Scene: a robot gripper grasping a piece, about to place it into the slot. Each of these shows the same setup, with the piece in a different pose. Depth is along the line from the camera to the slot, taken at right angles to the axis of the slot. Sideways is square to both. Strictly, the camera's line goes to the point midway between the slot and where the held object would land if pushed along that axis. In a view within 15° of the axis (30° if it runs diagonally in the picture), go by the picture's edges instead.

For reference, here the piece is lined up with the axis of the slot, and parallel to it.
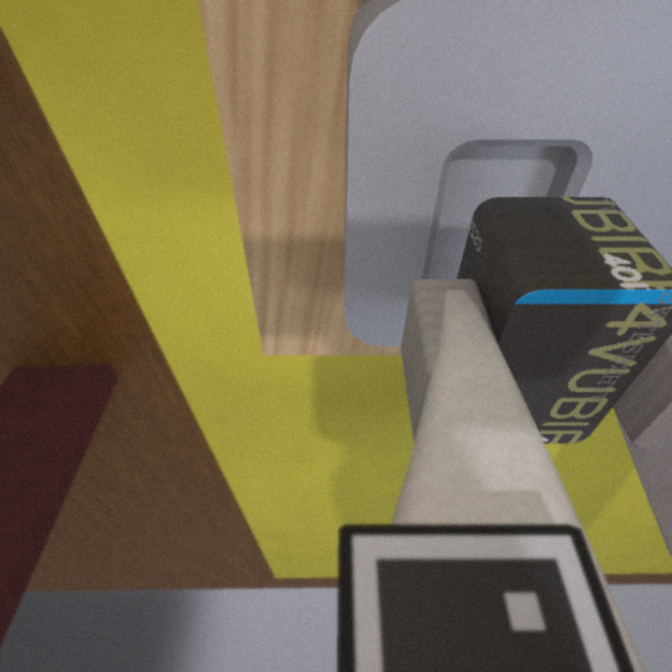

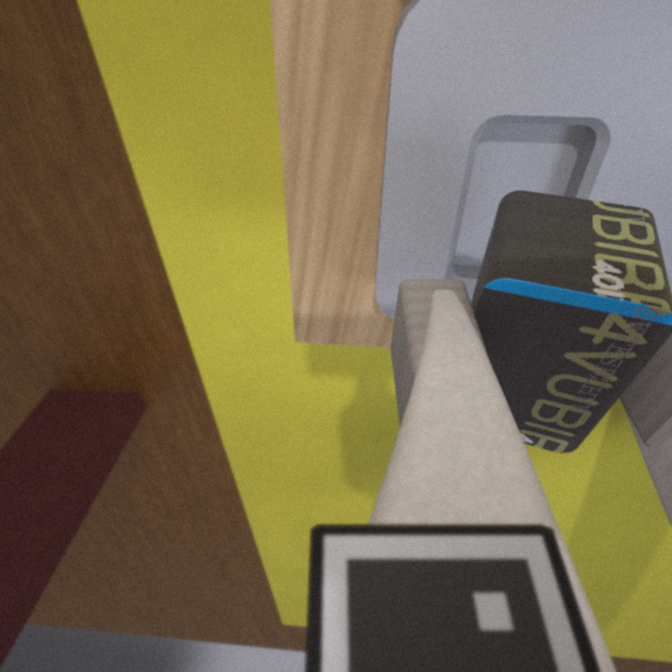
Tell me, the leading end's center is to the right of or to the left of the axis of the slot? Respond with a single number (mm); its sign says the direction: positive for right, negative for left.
-2

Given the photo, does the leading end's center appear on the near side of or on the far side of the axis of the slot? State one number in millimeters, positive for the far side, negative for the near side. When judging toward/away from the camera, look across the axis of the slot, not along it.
1

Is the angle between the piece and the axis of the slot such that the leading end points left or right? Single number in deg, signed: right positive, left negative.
17

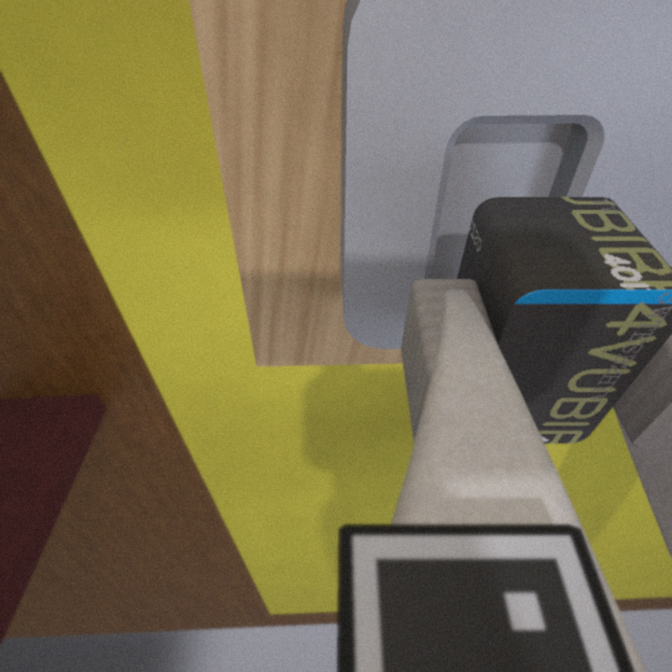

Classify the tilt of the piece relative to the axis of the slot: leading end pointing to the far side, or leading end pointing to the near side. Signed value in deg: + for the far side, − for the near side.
-2

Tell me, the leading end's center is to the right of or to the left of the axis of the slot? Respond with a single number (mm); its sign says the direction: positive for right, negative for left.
-3

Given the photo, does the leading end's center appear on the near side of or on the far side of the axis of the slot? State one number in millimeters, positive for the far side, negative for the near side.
5

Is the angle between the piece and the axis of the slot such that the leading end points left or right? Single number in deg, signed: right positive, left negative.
3
